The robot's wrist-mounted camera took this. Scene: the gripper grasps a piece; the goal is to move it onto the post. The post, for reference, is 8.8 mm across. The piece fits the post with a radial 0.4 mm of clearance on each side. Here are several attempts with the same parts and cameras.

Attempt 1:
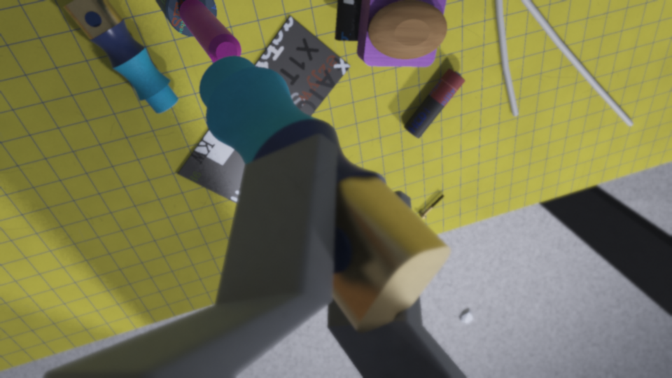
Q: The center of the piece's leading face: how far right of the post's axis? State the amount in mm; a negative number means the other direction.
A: -3.4
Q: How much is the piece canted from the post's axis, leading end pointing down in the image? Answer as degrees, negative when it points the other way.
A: -8
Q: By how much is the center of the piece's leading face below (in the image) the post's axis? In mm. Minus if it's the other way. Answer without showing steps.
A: 3.1
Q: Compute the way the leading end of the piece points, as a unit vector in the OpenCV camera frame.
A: [-0.55, -0.63, 0.55]

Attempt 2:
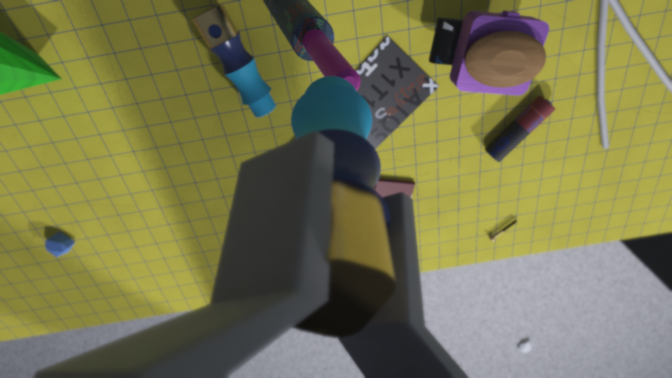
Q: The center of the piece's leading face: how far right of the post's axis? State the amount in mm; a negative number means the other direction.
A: -8.0
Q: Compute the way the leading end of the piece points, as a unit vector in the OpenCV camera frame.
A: [-0.02, -0.62, 0.78]

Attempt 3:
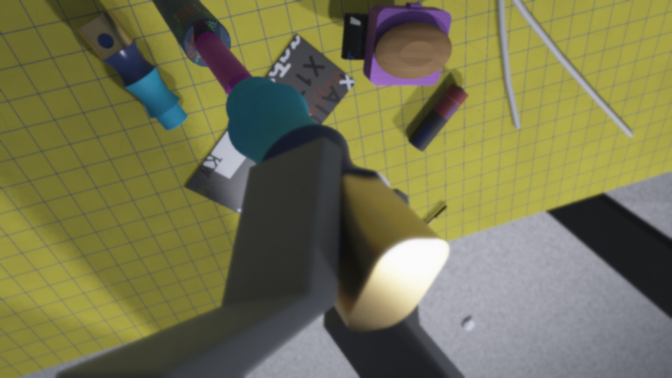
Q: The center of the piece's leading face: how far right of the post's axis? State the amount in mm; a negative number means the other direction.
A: 0.0
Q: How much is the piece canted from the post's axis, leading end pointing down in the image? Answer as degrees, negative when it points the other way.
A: 0
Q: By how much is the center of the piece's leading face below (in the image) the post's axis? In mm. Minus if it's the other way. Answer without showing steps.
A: 0.0
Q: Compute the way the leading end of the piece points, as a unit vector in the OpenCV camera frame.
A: [-0.46, -0.56, 0.69]

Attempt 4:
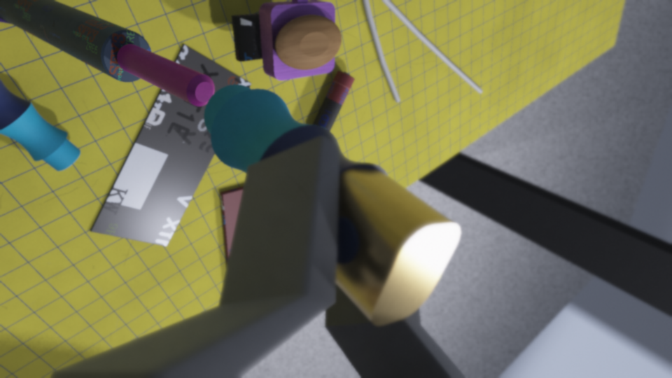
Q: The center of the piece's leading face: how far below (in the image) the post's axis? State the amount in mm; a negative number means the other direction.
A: 1.9
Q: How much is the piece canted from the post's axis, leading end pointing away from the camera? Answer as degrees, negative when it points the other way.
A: 11
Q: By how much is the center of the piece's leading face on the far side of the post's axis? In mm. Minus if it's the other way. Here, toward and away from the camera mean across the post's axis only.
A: -0.1
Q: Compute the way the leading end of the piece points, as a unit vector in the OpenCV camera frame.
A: [-0.58, -0.49, 0.65]
